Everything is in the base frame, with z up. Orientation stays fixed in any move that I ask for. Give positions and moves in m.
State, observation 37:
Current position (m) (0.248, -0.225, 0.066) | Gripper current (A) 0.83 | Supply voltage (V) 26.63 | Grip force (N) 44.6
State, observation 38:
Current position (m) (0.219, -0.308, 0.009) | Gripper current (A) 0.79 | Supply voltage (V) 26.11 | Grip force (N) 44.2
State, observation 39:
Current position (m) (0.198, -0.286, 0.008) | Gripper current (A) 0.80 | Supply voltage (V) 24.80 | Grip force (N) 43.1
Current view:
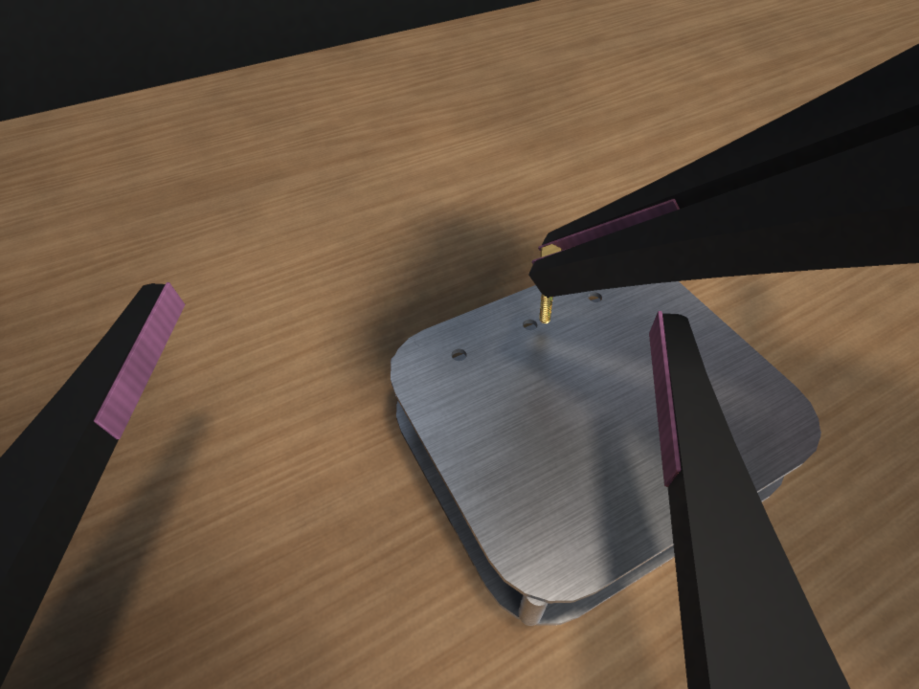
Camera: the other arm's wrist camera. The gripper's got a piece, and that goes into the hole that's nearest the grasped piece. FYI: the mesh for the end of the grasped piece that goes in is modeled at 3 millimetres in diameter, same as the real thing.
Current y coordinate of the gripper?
-0.286
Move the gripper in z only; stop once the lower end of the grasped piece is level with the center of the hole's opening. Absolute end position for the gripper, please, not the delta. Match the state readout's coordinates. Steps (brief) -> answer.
Now at (0.198, -0.286, 0.008)
Move by (0.000, 0.000, -0.003)
x: 0.198 + 0.000 = 0.198
y: -0.286 + 0.000 = -0.286
z: 0.008 - 0.003 = 0.005
Final answer: (0.198, -0.286, 0.005)
